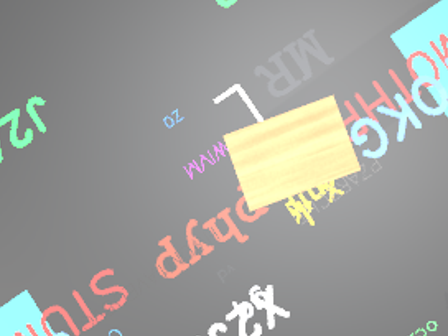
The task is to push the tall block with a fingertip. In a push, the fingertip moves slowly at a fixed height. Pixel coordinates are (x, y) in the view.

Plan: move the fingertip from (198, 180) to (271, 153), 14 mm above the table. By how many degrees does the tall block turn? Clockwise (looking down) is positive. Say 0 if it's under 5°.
0
